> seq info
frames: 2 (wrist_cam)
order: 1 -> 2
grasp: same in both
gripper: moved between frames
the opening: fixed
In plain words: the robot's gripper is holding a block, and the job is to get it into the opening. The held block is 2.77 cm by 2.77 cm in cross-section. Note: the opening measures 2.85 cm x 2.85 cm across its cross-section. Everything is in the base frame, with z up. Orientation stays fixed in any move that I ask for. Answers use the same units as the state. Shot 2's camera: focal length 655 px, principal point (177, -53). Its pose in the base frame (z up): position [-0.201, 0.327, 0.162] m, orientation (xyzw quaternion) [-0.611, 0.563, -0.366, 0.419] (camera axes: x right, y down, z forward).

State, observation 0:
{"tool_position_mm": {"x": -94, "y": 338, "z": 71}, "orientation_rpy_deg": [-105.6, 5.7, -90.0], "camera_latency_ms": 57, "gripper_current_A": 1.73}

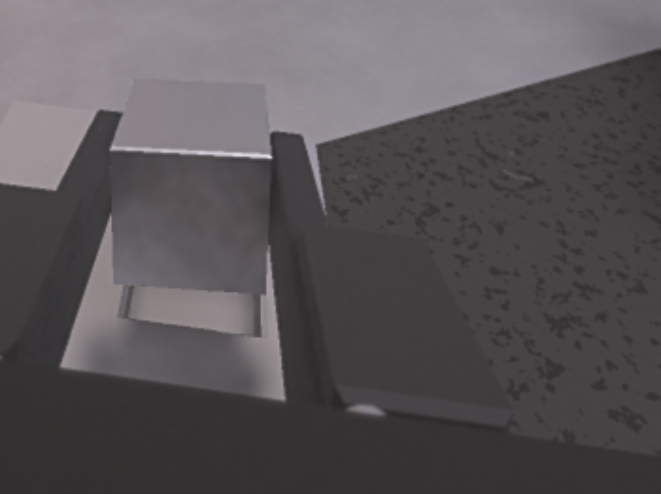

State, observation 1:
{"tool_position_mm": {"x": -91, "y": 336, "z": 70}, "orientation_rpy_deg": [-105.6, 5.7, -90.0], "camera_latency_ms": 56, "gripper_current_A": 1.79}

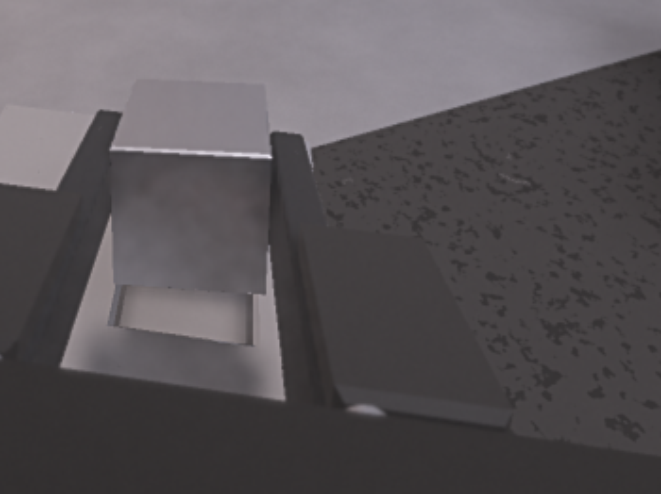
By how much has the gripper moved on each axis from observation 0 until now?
{"x": 3, "y": -2, "z": -1}
